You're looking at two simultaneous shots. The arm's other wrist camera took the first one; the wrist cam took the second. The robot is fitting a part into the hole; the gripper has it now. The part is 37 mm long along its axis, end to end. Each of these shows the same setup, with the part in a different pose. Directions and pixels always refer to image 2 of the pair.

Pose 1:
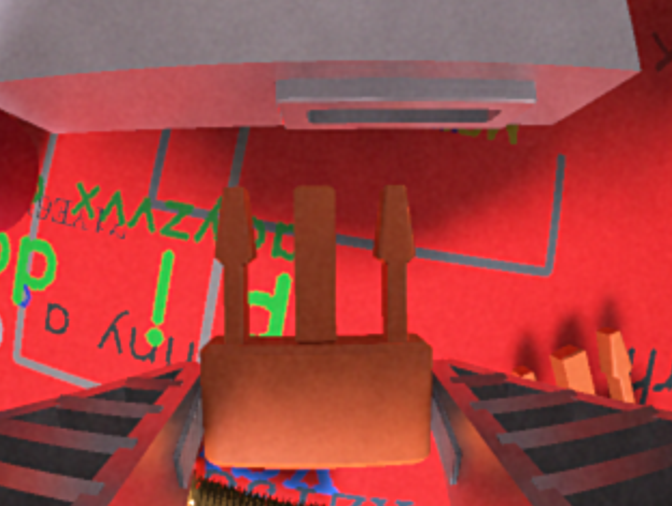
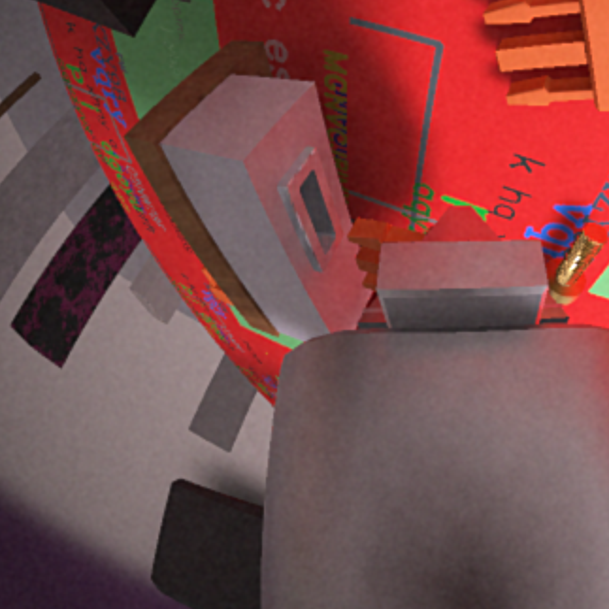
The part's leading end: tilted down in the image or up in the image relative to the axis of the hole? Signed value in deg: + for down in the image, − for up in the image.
0

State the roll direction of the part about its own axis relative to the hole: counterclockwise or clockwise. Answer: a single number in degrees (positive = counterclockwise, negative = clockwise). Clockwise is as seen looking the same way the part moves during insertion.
-2

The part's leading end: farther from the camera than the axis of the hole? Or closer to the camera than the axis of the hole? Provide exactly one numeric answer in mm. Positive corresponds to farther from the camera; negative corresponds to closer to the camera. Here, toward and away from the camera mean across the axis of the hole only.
9.9

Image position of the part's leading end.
[360, 254]

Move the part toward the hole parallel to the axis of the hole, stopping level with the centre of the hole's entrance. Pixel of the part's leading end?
[329, 246]

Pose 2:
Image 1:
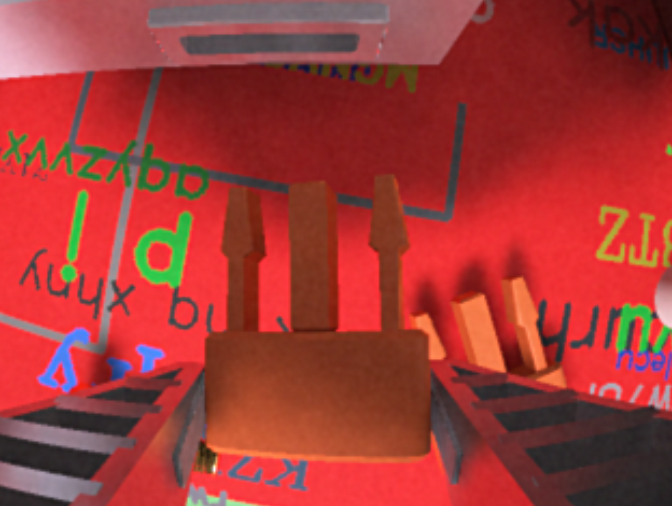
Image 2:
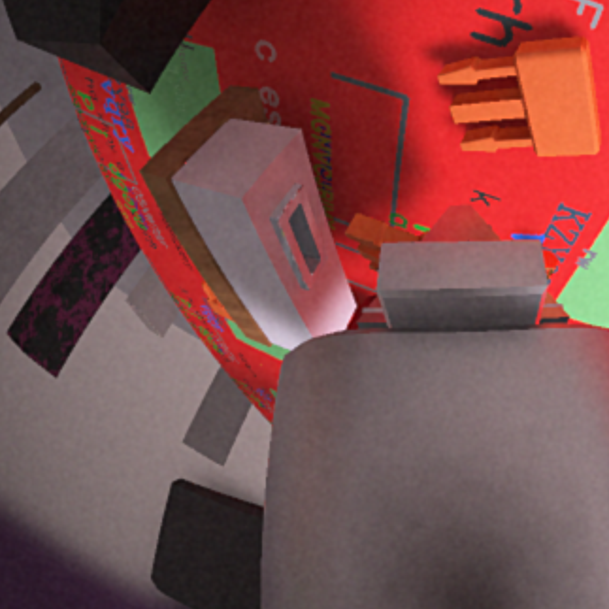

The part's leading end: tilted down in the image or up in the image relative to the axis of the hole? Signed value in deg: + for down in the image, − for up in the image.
-7

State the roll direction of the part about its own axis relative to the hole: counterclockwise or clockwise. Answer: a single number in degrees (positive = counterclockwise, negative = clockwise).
15

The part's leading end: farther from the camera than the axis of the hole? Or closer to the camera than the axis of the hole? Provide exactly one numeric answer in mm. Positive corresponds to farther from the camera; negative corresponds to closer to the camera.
-5.2

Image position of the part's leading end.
[364, 243]

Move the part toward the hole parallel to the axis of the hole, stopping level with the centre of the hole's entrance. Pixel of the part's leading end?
[300, 226]

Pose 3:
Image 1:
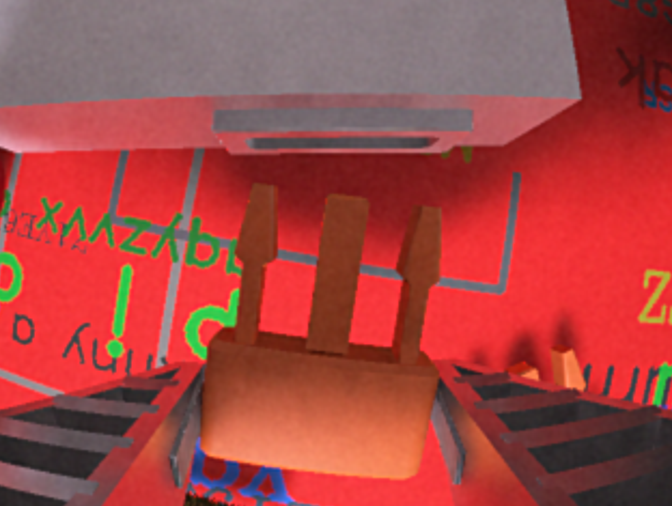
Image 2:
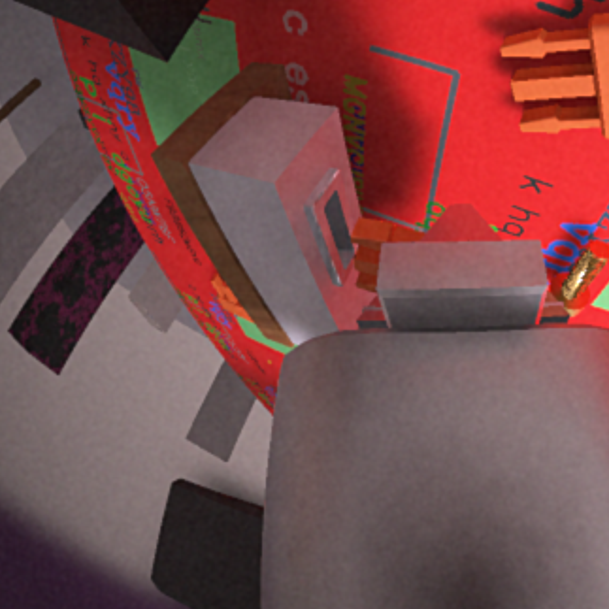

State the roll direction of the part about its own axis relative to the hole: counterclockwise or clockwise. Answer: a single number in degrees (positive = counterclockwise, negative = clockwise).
0

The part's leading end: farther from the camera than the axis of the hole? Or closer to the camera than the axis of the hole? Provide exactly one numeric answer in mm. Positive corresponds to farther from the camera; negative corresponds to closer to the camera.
-3.4

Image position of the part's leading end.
[357, 254]

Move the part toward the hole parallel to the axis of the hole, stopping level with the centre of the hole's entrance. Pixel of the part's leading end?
[331, 247]

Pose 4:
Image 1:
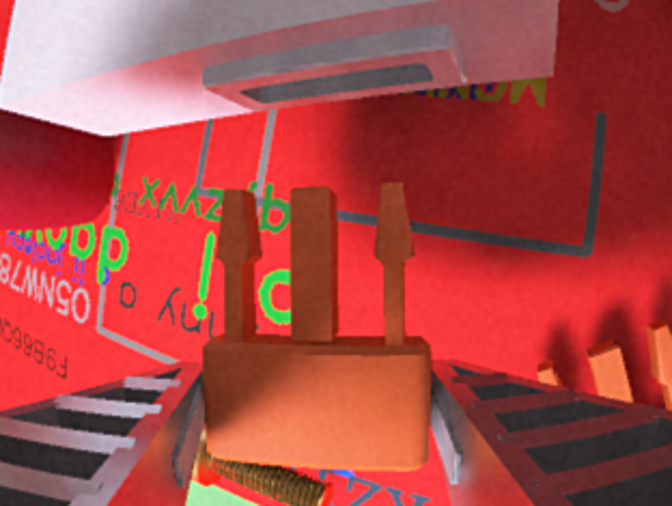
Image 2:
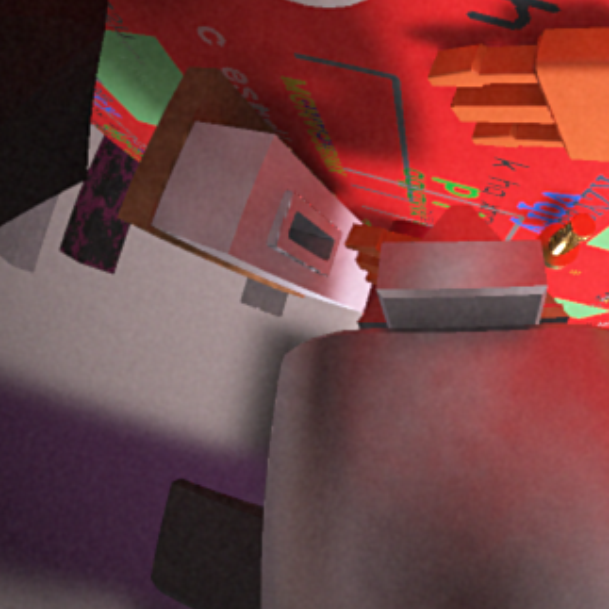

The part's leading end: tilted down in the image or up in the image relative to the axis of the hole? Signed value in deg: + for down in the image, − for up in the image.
0

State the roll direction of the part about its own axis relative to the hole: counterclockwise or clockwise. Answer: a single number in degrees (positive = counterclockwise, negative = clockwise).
-14

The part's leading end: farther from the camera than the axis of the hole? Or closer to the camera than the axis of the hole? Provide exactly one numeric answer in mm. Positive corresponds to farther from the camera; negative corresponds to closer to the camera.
2.8

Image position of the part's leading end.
[360, 254]

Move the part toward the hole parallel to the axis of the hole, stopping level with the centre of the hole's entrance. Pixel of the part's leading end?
[317, 243]

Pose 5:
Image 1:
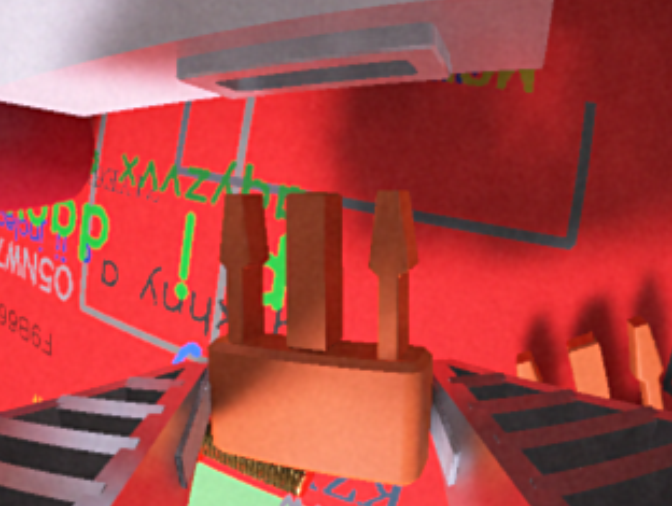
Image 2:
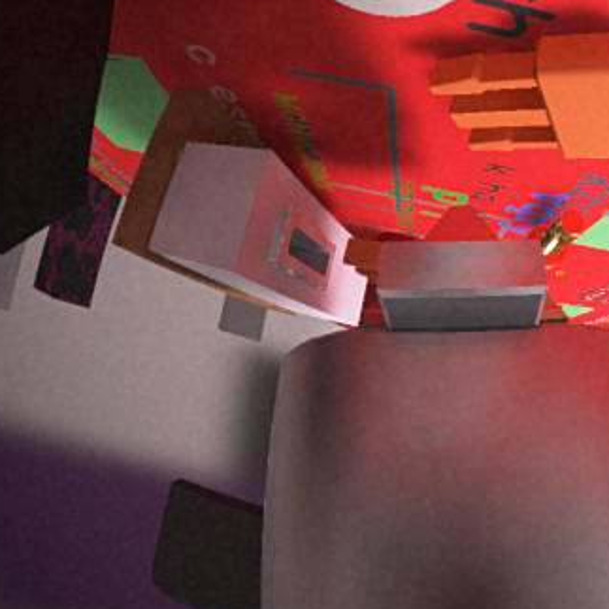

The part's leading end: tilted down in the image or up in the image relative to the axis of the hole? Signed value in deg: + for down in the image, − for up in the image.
0

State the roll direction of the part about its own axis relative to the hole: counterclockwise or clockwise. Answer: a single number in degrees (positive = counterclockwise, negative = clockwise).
0

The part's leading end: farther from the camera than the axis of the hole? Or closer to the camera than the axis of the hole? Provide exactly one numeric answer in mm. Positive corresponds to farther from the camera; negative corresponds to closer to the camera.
0.0

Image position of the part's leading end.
[359, 261]

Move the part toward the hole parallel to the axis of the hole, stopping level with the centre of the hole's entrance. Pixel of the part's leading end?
[311, 252]

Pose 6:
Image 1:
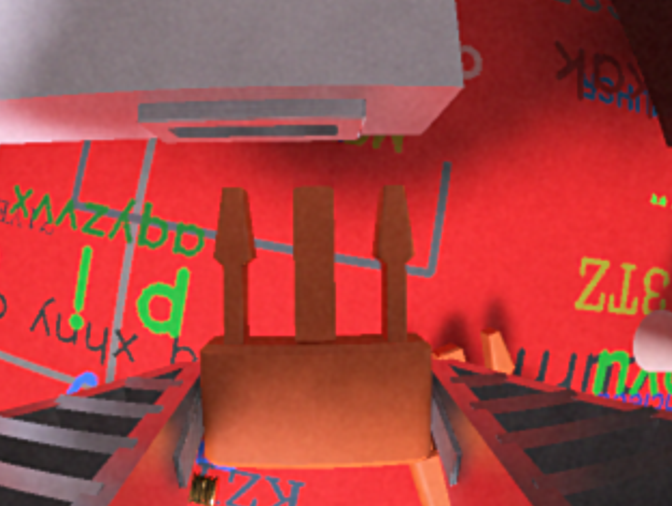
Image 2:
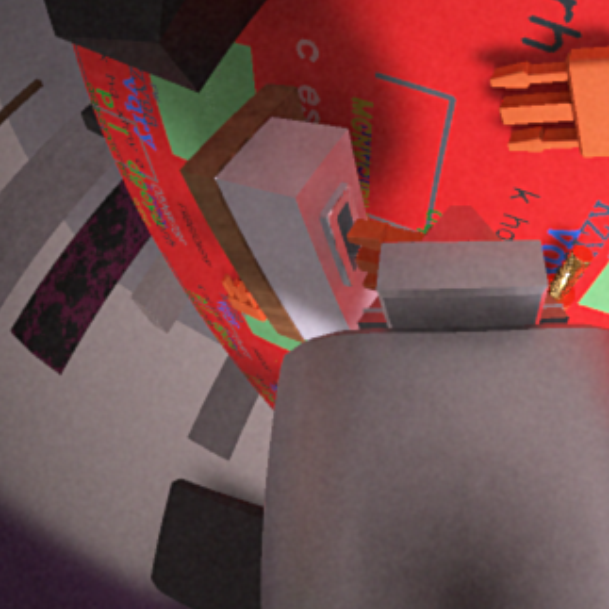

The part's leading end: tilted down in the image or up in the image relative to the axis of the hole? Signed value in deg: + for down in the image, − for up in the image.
0

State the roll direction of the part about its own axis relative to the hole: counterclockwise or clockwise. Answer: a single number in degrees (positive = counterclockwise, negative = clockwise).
0

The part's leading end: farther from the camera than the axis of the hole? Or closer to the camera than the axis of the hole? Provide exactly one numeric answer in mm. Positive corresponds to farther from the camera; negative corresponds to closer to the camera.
-13.9

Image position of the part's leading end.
[360, 254]

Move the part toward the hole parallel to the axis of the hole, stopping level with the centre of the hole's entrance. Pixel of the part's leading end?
[327, 246]
